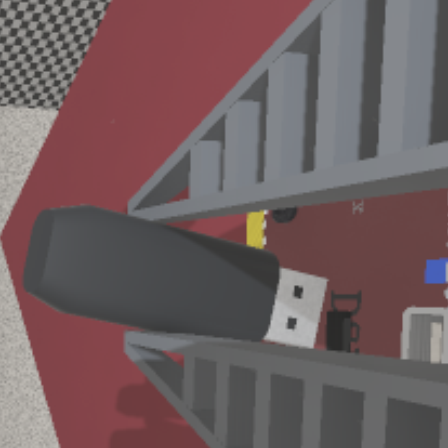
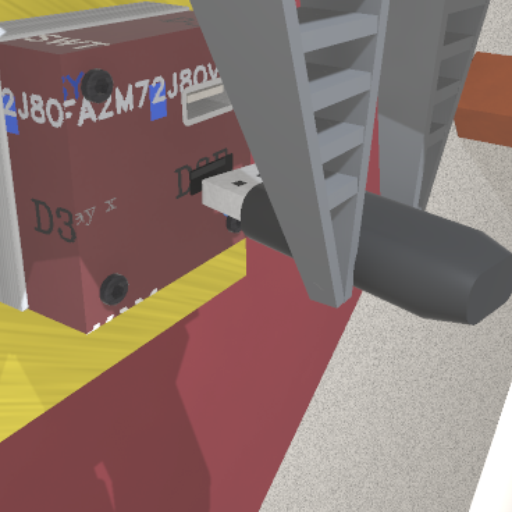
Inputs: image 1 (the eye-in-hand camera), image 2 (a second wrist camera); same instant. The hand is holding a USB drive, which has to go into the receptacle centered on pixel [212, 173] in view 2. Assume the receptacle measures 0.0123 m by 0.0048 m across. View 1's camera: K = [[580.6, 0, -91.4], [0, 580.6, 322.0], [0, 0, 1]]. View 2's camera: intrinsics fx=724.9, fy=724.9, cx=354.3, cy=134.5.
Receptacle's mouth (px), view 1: (337, 344)
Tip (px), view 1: (309, 313)
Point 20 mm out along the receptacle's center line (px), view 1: (244, 348)
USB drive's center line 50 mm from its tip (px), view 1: (49, 253)
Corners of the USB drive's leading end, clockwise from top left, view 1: (305, 278), (329, 278), (314, 348), (291, 345)
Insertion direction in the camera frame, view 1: [0.97, -0.02, 0.23]
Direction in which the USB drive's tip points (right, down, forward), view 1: [0.95, 0.18, 0.24]
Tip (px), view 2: (229, 183)
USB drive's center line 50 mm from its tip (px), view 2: (479, 283)
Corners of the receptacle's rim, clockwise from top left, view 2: (189, 171), (232, 152), (233, 175), (190, 196)
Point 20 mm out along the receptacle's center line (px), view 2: (302, 197)
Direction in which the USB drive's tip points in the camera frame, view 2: [-0.76, -0.22, 0.61]
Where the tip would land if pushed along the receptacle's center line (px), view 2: (190, 172)
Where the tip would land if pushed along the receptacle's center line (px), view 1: (350, 312)

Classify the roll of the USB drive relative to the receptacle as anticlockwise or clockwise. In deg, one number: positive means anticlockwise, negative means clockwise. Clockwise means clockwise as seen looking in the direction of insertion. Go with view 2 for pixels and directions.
-1

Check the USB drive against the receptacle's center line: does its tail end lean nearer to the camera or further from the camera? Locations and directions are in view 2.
Nearer

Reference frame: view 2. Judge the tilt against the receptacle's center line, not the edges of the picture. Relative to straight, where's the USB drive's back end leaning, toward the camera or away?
It's leaning toward the camera.

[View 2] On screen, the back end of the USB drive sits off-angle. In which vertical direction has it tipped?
Down

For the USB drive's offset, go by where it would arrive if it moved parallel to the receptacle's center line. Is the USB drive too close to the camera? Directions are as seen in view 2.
Yes.

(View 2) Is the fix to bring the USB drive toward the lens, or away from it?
Away from the lens, 6 mm.

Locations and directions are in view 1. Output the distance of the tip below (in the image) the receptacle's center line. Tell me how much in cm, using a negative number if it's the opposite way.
-0.6

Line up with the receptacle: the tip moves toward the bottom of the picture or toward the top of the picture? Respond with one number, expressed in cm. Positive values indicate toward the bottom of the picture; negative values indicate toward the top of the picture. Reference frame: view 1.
0.6
